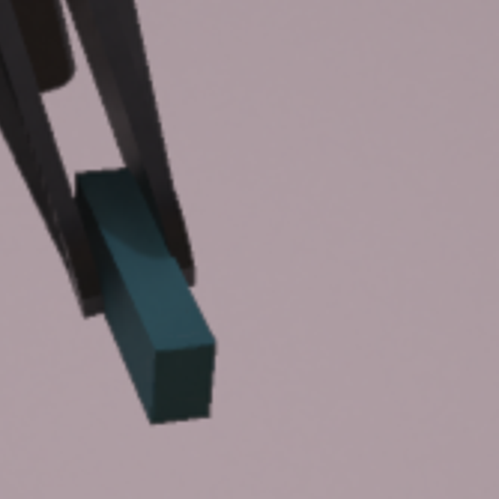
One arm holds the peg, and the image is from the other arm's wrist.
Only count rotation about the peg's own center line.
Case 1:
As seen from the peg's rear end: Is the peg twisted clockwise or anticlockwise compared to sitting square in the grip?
Anticlockwise
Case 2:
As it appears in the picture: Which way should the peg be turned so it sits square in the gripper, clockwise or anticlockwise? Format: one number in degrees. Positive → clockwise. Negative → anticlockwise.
-13
